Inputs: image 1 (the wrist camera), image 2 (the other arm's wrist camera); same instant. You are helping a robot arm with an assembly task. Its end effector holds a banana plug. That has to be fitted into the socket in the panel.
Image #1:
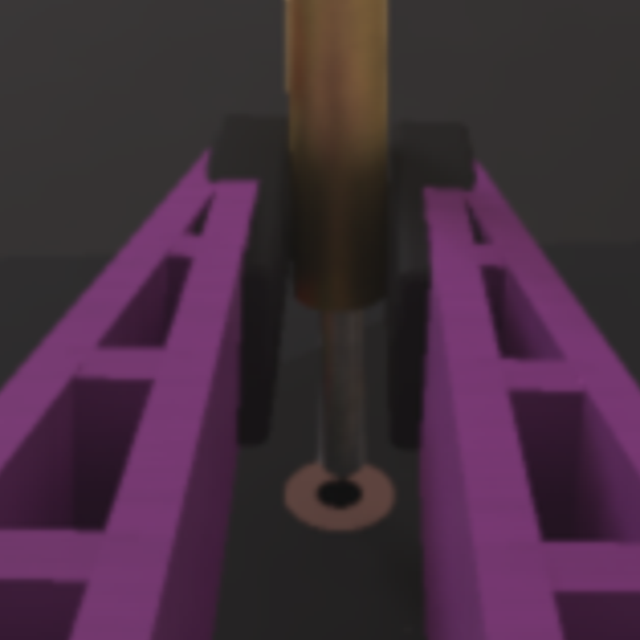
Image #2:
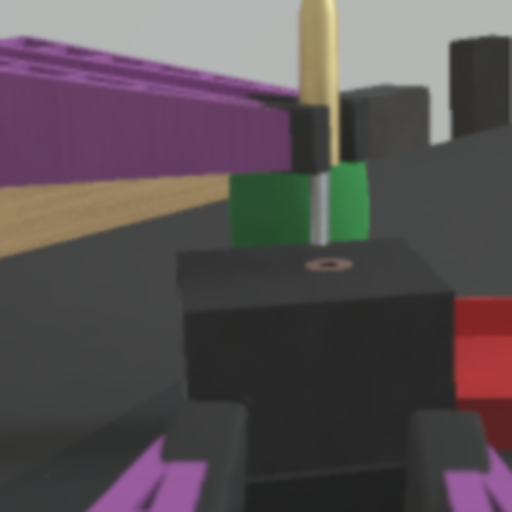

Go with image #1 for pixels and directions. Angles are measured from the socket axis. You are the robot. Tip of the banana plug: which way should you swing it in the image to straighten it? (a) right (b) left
b
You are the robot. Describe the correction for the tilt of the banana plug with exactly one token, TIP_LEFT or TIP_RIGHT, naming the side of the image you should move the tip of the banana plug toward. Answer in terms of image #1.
TIP_LEFT
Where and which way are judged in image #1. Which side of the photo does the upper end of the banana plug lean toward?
The left.
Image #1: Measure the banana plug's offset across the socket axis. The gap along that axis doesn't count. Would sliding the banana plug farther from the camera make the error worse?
No
